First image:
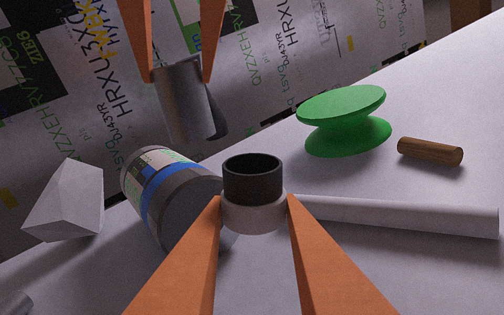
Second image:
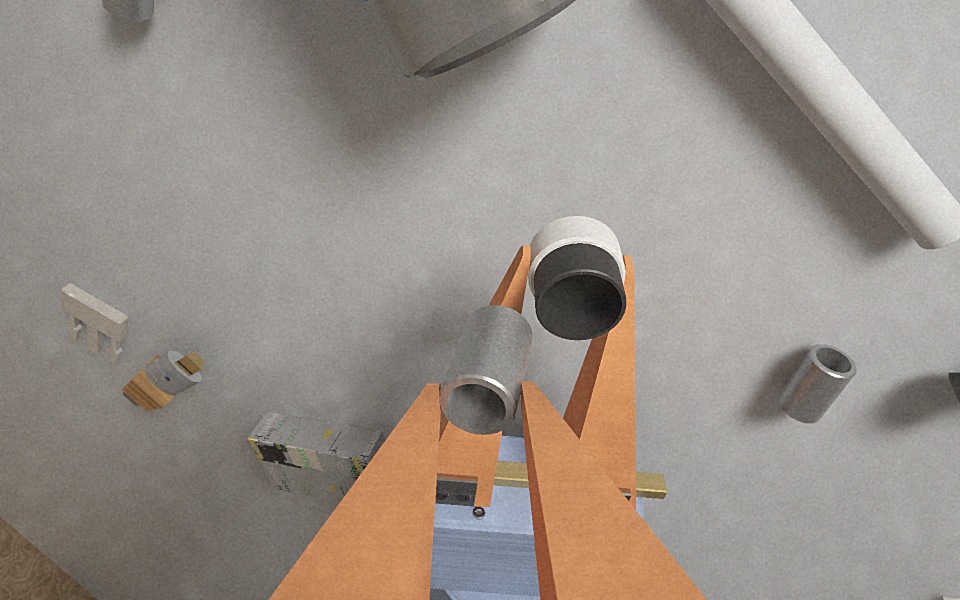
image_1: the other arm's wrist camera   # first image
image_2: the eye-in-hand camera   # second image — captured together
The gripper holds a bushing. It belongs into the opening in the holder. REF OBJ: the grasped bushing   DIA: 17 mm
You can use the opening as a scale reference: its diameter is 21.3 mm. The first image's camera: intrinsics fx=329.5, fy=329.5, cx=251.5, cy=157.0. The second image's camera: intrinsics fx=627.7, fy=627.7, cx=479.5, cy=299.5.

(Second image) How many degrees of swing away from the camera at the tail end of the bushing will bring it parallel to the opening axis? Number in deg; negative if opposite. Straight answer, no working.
+6.0
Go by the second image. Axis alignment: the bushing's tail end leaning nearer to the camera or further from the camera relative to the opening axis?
Nearer
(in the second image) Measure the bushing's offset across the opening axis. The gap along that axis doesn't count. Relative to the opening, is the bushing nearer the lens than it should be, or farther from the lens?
Nearer
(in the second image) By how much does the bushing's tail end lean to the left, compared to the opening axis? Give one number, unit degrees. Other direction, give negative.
+8.9
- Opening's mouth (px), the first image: x=252, y=163
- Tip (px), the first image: x=194, y=137
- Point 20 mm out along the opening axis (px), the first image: x=250, y=113
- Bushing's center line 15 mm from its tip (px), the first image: x=183, y=97
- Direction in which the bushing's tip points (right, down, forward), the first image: [0.21, 0.93, 0.30]
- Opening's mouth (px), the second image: x=580, y=307
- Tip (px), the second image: x=498, y=334
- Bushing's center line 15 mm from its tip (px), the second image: x=487, y=372
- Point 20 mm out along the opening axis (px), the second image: x=588, y=360
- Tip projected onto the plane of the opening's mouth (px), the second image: x=499, y=304
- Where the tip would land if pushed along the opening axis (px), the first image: x=197, y=166
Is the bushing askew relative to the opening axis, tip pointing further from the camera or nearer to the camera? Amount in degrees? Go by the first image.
Nearer, 5.1 degrees
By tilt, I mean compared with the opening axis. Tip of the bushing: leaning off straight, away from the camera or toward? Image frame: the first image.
Toward
